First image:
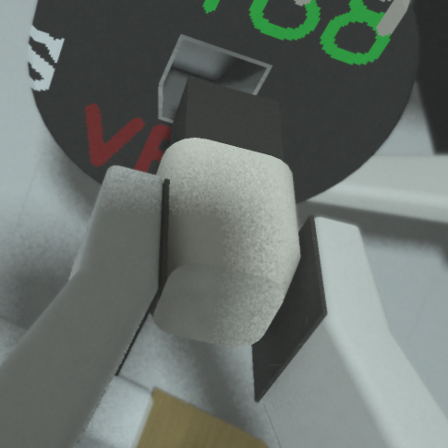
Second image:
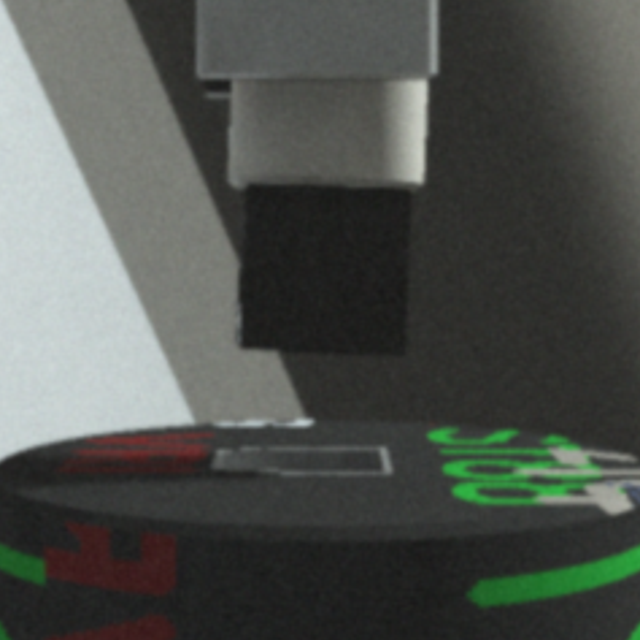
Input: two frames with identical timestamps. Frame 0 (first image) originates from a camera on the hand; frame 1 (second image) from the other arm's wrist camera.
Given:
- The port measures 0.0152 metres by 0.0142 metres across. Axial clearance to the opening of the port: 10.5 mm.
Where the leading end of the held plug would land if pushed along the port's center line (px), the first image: (216, 86)
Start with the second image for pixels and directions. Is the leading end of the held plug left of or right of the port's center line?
Right
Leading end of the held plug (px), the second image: (316, 349)
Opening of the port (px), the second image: (301, 459)
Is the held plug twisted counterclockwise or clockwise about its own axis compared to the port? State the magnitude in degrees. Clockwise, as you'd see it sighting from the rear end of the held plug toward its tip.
5° counterclockwise
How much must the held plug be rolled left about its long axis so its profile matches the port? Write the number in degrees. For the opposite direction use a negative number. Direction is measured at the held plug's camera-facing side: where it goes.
5
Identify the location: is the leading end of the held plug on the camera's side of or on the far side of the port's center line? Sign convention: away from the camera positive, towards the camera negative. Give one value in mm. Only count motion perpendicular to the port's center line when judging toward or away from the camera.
-1.1
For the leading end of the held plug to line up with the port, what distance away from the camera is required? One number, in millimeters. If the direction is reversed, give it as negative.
1.1
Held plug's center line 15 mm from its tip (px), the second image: (322, 188)
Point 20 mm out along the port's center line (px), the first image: (209, 174)
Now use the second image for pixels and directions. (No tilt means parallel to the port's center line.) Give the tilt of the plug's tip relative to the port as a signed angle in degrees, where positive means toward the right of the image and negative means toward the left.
-2°
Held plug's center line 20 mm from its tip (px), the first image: (217, 217)
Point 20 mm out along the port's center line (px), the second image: (302, 247)
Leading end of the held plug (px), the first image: (218, 128)
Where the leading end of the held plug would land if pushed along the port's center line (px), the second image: (316, 461)
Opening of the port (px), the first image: (207, 90)
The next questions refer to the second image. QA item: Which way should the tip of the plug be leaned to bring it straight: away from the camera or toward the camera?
The tip should be leaned 2° away from the camera.
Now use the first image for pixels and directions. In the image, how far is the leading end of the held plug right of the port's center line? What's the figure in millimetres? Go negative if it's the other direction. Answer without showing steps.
1.6
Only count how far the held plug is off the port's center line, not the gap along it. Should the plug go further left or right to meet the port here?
left
